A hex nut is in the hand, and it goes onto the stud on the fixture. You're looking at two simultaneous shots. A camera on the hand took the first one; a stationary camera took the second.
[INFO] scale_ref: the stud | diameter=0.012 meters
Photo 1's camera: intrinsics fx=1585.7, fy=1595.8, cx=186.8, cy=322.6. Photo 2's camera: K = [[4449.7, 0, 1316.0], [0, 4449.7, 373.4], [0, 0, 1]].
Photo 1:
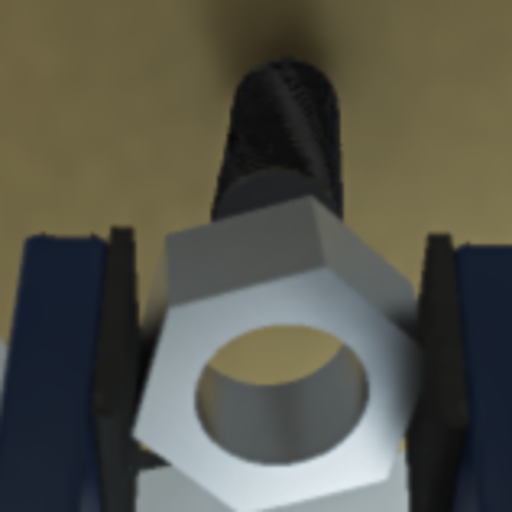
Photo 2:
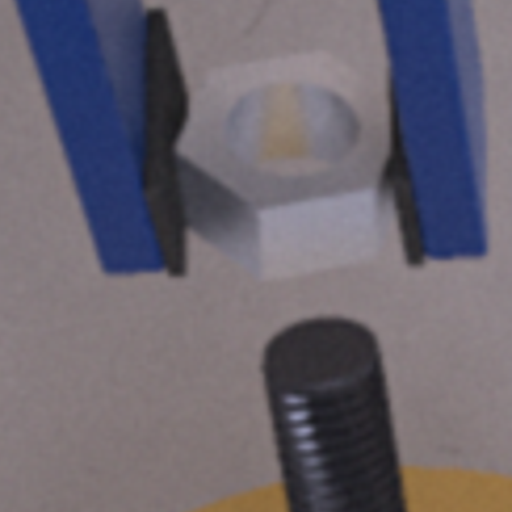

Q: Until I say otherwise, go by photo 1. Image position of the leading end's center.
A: (270, 318)

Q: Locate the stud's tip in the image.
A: (276, 234)

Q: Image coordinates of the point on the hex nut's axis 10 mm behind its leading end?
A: (281, 395)

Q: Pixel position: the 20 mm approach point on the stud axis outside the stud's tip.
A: (268, 325)

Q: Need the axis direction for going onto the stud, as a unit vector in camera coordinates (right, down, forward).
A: [0.08, -0.39, 0.92]

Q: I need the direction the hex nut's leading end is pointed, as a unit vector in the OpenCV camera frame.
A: [-0.04, -0.55, 0.83]

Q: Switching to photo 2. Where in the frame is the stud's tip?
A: (320, 350)

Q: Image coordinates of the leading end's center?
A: (294, 202)

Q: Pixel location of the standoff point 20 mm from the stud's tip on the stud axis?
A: (291, 187)

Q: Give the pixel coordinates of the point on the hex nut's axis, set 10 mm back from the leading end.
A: (291, 130)

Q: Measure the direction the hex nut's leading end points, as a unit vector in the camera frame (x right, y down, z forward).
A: [-0.14, 0.66, 0.74]

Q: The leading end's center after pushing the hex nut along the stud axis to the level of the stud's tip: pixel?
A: (320, 350)

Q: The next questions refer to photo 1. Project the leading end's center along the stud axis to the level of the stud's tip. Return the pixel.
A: (276, 235)

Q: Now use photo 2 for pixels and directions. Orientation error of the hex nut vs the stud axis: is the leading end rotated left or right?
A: Left

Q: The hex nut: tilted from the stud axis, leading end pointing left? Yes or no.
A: Yes

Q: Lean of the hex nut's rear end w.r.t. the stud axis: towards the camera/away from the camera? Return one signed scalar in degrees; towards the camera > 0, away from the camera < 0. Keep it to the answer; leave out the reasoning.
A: 11.2

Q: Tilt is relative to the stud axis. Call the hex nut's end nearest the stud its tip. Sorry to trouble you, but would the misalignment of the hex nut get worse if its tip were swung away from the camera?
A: Yes

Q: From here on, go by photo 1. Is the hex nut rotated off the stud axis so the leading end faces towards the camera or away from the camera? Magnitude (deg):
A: 10.0° towards

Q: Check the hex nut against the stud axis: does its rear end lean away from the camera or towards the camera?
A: Away
